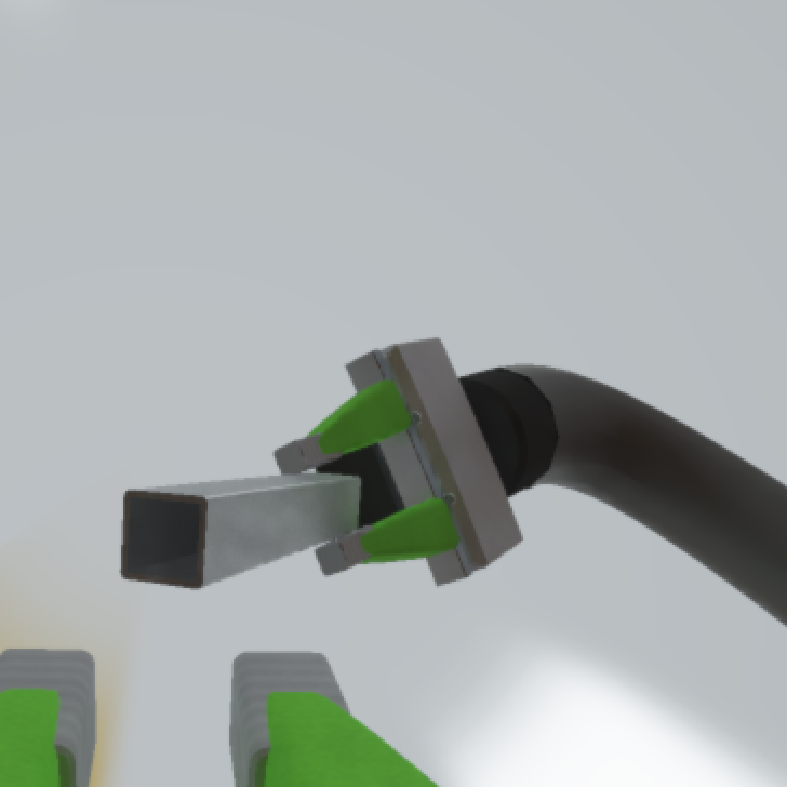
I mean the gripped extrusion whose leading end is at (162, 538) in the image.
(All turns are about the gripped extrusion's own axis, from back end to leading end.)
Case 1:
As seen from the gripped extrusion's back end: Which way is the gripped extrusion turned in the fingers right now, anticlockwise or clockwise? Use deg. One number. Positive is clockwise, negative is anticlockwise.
-27

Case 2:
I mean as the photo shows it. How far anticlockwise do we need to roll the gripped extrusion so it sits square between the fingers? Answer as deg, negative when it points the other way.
27

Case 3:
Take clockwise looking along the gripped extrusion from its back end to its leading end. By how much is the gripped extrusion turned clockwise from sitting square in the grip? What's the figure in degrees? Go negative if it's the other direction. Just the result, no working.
-27

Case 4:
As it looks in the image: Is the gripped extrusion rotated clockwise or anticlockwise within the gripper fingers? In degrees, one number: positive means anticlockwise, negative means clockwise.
-27
